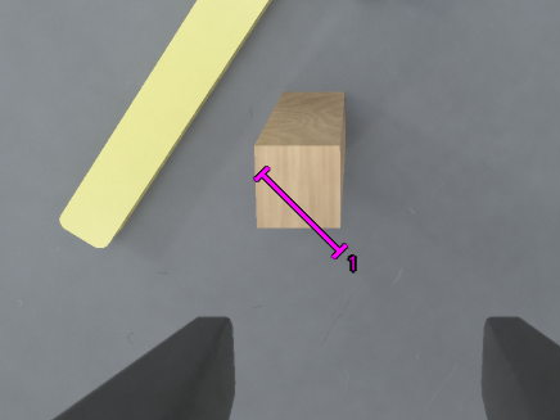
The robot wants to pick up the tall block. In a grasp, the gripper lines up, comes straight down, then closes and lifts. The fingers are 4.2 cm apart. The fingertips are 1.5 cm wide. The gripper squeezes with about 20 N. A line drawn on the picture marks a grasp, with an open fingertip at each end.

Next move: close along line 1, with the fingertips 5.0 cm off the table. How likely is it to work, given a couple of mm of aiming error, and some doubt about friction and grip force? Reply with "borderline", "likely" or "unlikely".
unlikely
